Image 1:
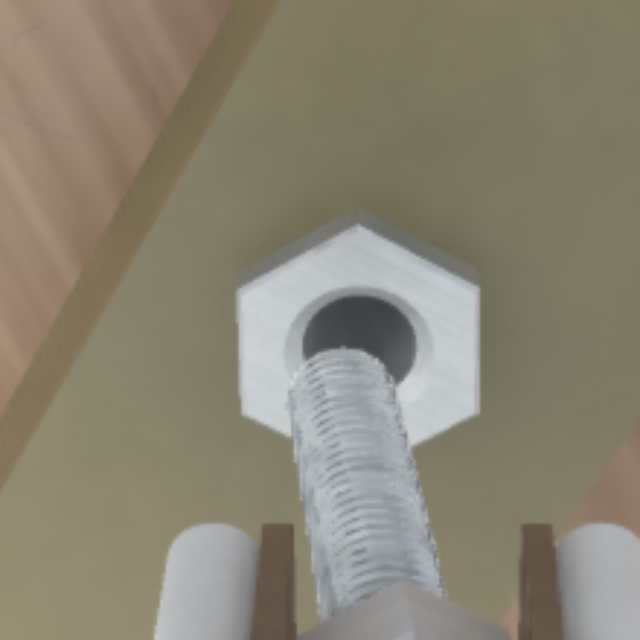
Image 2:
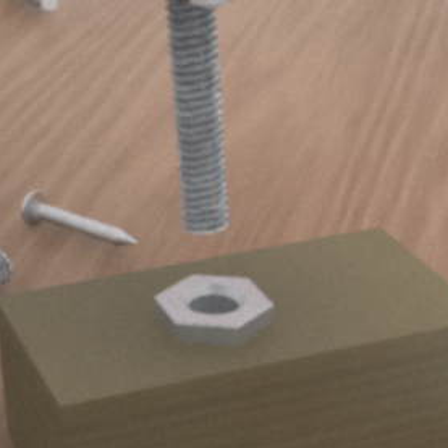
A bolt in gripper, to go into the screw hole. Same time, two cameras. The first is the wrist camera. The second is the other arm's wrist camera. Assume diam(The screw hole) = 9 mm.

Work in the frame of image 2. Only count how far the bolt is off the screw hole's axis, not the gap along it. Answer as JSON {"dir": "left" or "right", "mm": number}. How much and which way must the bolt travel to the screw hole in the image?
{"dir": "right", "mm": 1.7}
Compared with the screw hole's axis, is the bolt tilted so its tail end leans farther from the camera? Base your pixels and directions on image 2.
Yes
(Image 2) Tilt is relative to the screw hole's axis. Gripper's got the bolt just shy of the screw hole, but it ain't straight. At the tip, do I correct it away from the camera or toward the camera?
Away
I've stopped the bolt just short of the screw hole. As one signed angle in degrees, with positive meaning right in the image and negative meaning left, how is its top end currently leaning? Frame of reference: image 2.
-5°
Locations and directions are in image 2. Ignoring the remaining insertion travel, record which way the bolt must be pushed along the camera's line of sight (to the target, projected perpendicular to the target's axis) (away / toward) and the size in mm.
Away, 4.0 mm
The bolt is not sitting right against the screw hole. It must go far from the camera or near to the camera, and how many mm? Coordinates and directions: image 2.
Far from the camera, by 4.0 mm.
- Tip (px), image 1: (340, 395)
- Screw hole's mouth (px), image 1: (359, 354)
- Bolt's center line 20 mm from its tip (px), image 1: (369, 535)
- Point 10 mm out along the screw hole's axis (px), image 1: (357, 414)
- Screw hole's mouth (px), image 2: (213, 299)
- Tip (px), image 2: (205, 226)
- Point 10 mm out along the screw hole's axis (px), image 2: (215, 245)
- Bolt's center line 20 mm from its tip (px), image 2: (197, 102)
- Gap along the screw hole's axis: 15.2 mm
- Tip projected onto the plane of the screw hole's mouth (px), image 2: (203, 309)
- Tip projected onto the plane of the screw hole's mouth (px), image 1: (345, 305)
